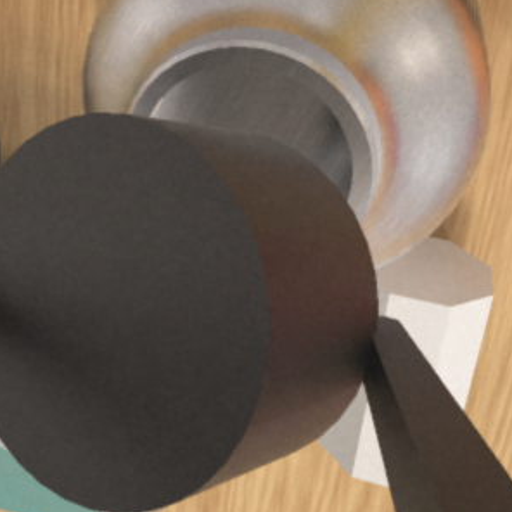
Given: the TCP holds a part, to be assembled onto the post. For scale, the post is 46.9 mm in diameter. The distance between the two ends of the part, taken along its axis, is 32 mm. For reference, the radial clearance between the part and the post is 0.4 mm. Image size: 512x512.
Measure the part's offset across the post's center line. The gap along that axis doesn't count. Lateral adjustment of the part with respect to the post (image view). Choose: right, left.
Left

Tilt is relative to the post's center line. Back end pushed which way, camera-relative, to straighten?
Away from the camera.

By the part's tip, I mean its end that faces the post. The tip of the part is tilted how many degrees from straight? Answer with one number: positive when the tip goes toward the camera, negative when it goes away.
-16°

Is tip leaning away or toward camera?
away

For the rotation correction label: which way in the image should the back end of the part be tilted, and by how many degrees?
Right, 27°

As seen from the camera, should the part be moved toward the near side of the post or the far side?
near

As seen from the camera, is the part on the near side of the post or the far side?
far

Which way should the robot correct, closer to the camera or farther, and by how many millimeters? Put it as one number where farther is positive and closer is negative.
-8 mm
